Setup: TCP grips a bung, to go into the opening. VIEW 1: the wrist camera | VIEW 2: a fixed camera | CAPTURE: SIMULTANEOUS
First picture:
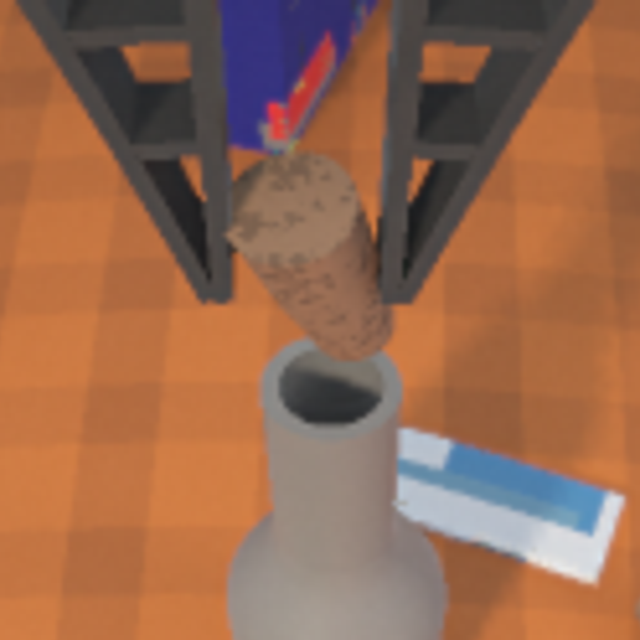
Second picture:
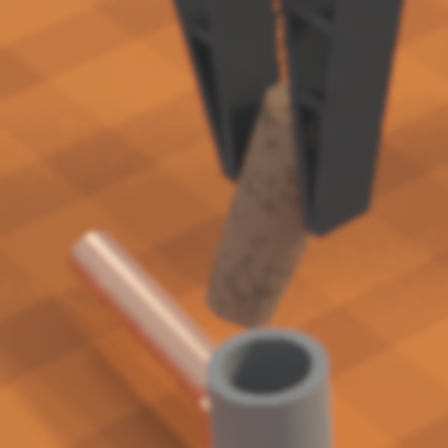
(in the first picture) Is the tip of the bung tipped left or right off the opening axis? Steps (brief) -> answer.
Tip at [352, 323]
30 mm back along its center line: [301, 228]
If it were straight, that would be at [351, 157]
The difference has a component of 51.5 px left
At about 9.81 px/mm, that's 51.5 / 9.81 = 5.2 mm
Its top leans asin(5.2 / 30) = 10° that way, so its tip points right
=> right
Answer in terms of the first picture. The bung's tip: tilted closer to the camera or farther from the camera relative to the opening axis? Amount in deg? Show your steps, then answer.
Tip at [352, 323]
30 mm back along its center line: [301, 228]
If it were straight, that would be at [351, 157]
The difference has a component of 58.3 px closer to the camera
At about 6.3 px/mm, that's 58.3 / 6.3 = 9.3 mm
Its top leans asin(9.3 / 30) = 18° that way, so its tip points farther from the camera
=> farther, 18°
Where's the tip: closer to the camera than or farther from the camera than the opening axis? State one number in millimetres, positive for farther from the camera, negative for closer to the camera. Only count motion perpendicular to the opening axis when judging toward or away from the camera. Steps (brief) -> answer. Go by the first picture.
The first picture: tip at [352, 323], opening at [331, 385]
The second picture: tip at [239, 305], opening at [266, 366]
Let g be the gap along the axis, d the offset away from the first picture's camera, and s the offset to the right in the first picture
s ≈ 2.8 mm
In the first picture it looks 8.2 mm out along the axis: 0.6 g + 0.8 d - 0.01 s = 8.2
In the second picture it looks 9.1 mm out along the axis: 0.78 g - 0.37 d + 0.51 s = 9.1
Solving: g = 10.9 mm, d = 2.1 mm
=> +2.1
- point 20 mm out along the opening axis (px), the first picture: [328, 290]
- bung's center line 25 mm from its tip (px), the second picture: [290, 168]
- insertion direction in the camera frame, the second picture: [0.00, 0.86, 0.51]
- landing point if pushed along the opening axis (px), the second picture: [243, 363]
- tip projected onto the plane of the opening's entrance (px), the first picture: [352, 373]
